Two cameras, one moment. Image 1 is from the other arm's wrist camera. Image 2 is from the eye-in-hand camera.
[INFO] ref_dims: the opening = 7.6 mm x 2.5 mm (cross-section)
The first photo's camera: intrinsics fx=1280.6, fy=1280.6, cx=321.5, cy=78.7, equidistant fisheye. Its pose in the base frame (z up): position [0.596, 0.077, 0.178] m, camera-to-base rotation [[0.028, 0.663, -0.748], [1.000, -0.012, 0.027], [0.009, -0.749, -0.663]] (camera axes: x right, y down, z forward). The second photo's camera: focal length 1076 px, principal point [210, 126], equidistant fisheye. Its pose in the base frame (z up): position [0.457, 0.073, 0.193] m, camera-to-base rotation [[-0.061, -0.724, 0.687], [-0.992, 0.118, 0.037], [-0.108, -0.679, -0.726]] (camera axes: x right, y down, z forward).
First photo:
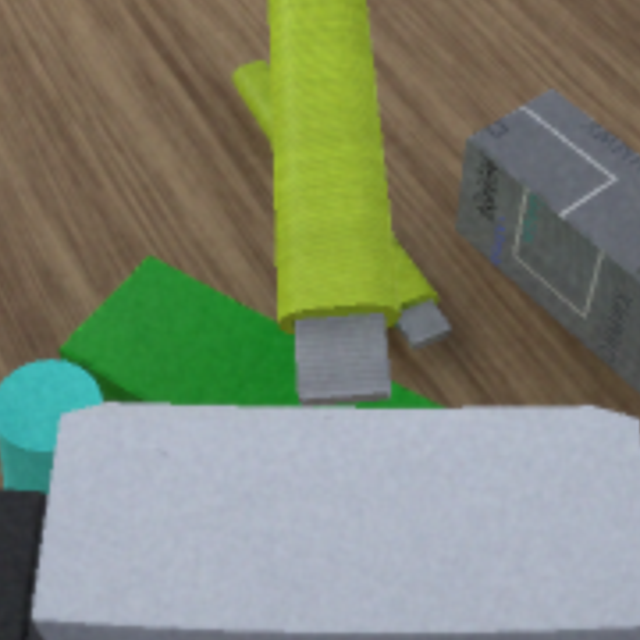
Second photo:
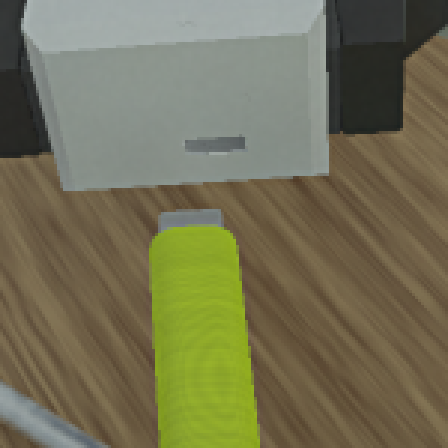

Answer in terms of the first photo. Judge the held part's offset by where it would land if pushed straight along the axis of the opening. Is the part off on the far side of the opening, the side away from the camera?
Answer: Yes
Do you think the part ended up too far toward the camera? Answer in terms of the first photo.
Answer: No
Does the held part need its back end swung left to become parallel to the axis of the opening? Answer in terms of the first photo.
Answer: No
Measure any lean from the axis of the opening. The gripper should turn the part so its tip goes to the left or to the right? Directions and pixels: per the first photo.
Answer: So the tip goes to the left.
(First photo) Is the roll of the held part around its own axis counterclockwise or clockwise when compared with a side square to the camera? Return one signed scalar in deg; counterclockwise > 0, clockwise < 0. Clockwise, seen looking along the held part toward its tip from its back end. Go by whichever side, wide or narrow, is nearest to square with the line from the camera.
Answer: -2.1
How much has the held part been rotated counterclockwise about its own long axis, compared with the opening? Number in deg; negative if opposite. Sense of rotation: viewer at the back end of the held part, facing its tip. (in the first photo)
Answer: -3.7
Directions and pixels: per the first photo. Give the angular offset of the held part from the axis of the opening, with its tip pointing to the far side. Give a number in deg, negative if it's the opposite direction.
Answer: 13.1
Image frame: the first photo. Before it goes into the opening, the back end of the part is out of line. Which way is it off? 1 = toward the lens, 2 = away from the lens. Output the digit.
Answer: 1
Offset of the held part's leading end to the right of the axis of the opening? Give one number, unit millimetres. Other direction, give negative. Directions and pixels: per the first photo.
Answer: 3.2
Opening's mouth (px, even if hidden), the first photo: [300, 516]
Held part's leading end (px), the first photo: [345, 399]
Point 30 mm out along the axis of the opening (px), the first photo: [311, 203]
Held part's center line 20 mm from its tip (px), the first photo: [329, 177]
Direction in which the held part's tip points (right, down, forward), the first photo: [0.06, 0.86, -0.51]
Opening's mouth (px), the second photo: [215, 146]
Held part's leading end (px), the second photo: [190, 217]
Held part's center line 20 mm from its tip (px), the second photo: [199, 323]
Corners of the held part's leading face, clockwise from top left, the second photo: [159, 211], [221, 208], [221, 223], [160, 227]
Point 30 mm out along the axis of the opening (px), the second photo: [217, 338]
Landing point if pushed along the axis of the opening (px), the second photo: [191, 155]
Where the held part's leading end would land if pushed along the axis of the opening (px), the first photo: [343, 523]
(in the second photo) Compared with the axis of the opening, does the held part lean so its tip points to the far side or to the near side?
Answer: Far side
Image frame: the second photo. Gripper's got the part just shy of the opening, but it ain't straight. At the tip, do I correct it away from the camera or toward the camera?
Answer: Toward
